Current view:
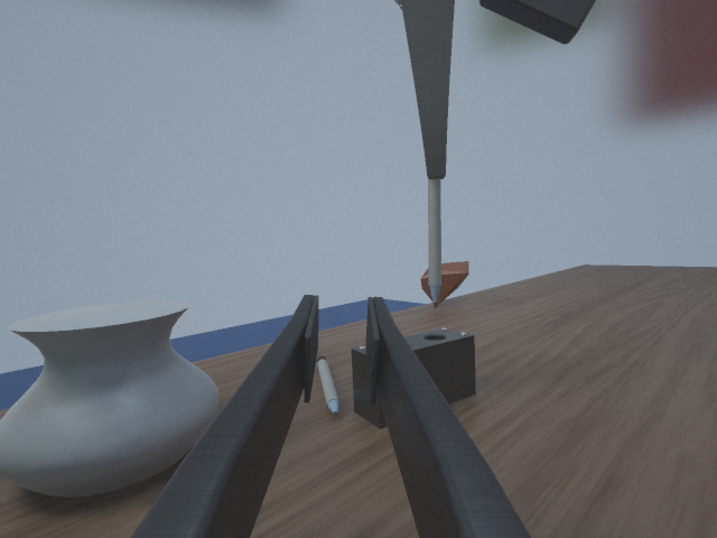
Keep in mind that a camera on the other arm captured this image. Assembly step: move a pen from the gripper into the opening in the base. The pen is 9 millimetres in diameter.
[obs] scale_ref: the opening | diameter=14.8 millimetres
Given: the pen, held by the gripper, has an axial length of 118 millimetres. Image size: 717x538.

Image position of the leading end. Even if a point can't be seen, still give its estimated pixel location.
[435, 308]
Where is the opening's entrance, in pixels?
[434, 337]
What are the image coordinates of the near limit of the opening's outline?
[434, 339]
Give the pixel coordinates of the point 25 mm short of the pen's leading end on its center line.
[435, 272]
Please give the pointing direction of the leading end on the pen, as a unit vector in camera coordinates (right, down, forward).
[0.01, 1.00, -0.01]
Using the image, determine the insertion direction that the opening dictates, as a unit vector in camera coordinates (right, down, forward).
[0.05, 1.00, 0.08]
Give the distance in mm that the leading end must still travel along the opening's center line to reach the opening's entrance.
21 mm
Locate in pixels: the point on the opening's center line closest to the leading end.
[433, 308]
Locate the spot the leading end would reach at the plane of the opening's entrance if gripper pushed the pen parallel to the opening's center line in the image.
[436, 337]
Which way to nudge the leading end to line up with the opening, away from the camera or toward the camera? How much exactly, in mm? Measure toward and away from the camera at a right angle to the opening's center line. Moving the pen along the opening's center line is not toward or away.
Hard to tell from this view: probably between 5 mm toward and 8 mm away. I'd look again from closer, or from another side.
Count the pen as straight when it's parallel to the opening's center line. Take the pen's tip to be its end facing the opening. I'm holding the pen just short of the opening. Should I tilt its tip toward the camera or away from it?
Away from the camera.
